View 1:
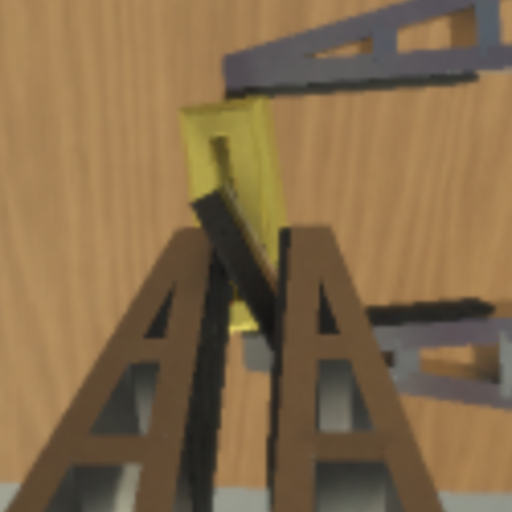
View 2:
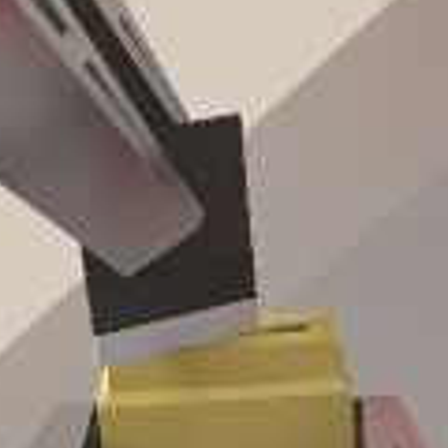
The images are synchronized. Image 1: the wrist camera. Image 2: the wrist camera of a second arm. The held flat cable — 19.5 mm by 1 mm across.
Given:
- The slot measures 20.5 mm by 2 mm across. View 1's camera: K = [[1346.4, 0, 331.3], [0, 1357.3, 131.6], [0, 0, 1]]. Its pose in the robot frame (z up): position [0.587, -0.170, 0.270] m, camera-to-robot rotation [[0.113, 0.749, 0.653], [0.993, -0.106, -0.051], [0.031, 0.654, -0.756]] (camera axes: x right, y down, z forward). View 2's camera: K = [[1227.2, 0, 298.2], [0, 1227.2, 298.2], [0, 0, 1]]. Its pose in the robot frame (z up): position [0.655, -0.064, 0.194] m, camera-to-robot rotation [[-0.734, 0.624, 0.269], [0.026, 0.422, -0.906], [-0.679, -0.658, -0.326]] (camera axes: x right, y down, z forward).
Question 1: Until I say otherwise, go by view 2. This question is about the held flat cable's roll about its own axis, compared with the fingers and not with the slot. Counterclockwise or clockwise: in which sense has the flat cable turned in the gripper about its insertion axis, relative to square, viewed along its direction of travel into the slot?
Counterclockwise
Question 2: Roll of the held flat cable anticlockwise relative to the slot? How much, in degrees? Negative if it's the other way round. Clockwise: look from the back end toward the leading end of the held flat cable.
+21.2
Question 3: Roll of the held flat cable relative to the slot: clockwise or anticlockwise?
Anticlockwise
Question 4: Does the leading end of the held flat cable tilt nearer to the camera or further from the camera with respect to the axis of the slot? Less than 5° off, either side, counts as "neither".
neither
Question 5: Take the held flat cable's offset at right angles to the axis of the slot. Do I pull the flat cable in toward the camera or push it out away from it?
Push it out away from the camera, 3.2 mm.
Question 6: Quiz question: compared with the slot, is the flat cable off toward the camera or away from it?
Toward it
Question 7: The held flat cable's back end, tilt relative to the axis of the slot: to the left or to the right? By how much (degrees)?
Left, 1.0°
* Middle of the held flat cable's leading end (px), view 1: (262, 253)
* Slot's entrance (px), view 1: (229, 219)
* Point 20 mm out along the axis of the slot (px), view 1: (211, 232)
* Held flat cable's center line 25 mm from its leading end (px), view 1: (237, 282)
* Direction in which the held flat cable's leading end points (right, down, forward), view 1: [0.05, -0.03, 1.00]
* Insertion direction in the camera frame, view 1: [0.03, -0.01, 1.00]
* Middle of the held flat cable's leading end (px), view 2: (179, 346)
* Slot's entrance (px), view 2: (221, 331)
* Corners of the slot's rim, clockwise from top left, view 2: (134, 333), (307, 322), (308, 330), (133, 341)
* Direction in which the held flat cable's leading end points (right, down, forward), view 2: [0.06, 0.91, 0.42]
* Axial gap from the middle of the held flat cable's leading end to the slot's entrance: 0.02 cm
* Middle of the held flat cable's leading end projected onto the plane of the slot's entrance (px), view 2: (180, 348)
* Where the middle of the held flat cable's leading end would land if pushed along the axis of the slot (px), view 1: (262, 253)
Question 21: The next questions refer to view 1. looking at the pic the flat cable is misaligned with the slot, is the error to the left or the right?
to the right
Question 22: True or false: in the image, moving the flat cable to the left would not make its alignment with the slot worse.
True
